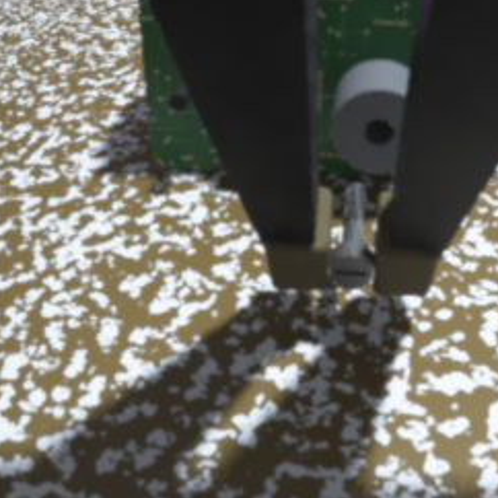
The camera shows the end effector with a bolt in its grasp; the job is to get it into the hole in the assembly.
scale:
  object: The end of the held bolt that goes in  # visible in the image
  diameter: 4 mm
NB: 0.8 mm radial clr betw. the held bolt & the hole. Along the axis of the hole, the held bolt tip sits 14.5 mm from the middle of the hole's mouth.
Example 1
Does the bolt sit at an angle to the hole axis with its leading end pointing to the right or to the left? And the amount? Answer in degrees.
0.1° right

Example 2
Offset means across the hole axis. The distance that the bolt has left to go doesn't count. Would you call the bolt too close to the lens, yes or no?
No

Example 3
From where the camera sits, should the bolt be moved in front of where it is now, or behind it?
in front

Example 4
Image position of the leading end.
[355, 191]

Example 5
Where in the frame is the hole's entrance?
[379, 132]

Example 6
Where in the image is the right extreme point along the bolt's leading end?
[366, 192]

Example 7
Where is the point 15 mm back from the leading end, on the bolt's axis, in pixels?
[353, 236]

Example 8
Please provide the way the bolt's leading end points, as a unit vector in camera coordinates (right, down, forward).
[0.00, -0.71, 0.70]

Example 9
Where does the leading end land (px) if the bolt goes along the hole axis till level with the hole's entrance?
[357, 155]
